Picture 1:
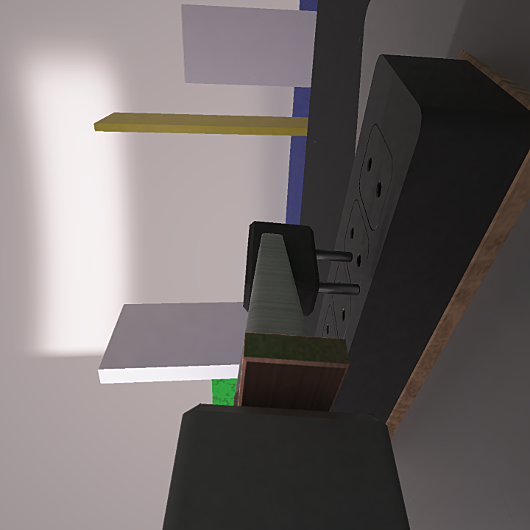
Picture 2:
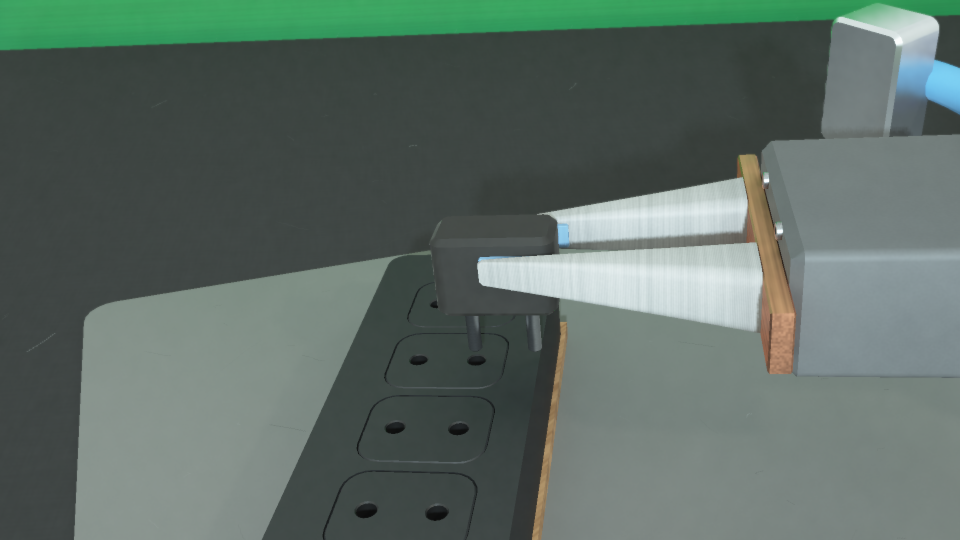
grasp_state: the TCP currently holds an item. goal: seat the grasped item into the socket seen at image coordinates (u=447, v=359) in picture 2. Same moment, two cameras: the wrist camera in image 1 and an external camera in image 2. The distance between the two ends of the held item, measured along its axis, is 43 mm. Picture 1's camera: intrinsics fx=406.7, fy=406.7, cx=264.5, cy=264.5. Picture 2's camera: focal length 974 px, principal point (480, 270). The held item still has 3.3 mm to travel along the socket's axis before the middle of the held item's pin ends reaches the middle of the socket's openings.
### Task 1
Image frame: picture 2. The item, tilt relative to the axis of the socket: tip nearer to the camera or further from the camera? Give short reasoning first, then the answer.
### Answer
Tip at (505, 348)
30 mm back along its center line: (497, 265)
If it were straight, that would be at (496, 266)
The difference has a component of 1.8 px further from the camera
At about 1.64 px/mm, that's 1.8 / 1.64 = 1.1 mm
Its tail end leans asin(1.1 / 30) = 2° that way, so its tip points nearer to the camera
Answer: Nearer
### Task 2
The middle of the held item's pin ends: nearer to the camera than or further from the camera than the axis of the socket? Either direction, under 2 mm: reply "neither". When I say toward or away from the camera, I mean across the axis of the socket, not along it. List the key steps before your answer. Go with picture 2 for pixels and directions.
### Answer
Picture 2: tip at (505, 348), socket at (447, 359)
Picture 1: tip at (354, 273), socket at (355, 246)
Let g be the gap along the axis, d the offset away from picture 2's camera, and s the offset to the right in picture 2
s ≈ 18.7 mm
In picture 2 it looks 0.7 mm out along the axis: 0.82 g + 0.57 d - 0.02 s = 0.7
In picture 1 it looks 10.6 mm across the axis (down is positive): -0.9 d + 0.43 s = 10.6
Solving: g = 3.3 mm, d = -2.8 mm
Answer: Nearer
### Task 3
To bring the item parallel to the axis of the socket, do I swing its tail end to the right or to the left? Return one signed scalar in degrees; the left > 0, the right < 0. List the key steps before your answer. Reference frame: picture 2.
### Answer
Tip at (505, 348)
30 mm back along its center line: (497, 265)
If it were straight, that would be at (496, 266)
The difference has a component of 0.8 px to the right
At about 3.31 px/mm, that's 0.8 / 3.31 = 0.2 mm
Its tail end leans asin(0.2 / 30) = 0° that way
Answer: 0
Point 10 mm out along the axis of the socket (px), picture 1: (332, 244)
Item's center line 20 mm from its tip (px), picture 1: (304, 268)
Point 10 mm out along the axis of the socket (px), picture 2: (443, 333)
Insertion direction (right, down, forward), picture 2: [0.10, 0.86, 0.49]
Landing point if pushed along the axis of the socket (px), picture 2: (506, 357)
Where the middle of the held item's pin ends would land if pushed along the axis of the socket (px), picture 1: (363, 273)
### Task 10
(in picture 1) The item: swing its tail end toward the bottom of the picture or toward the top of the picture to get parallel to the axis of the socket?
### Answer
Down
